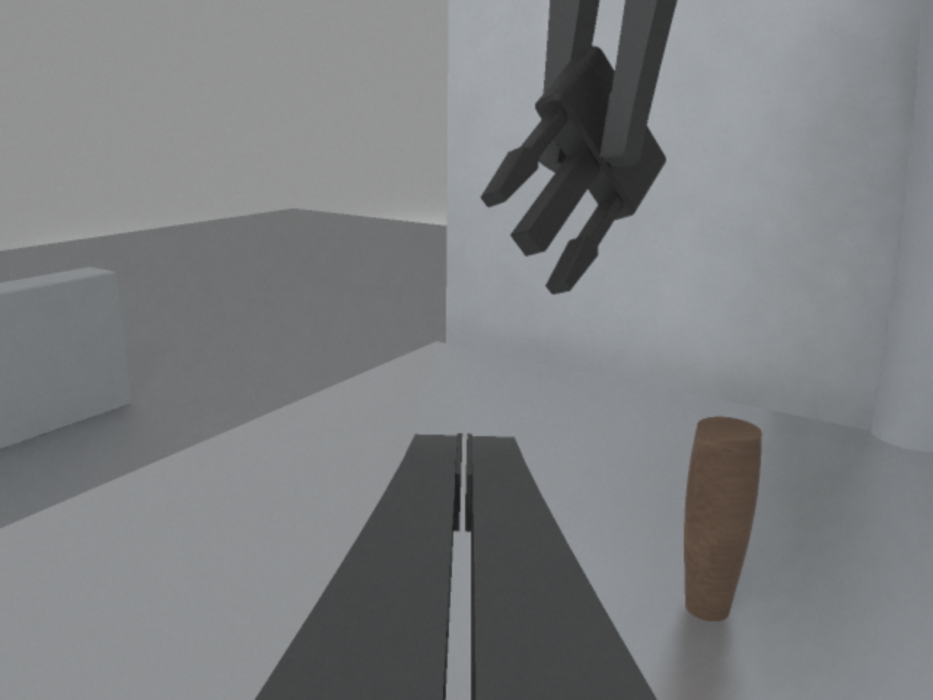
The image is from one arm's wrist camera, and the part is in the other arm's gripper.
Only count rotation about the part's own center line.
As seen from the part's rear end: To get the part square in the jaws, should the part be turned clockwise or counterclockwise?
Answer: counterclockwise
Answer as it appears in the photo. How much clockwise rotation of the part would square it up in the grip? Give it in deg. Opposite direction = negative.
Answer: 13.2
